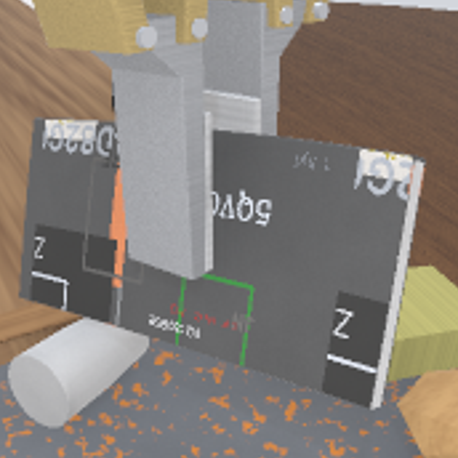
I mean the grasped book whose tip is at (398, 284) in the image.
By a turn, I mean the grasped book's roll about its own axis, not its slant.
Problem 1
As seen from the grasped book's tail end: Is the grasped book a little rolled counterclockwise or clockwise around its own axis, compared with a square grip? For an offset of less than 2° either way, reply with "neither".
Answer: Counterclockwise

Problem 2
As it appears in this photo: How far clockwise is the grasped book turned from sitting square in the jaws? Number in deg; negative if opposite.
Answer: 17.8

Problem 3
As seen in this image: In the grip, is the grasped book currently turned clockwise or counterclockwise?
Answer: Clockwise
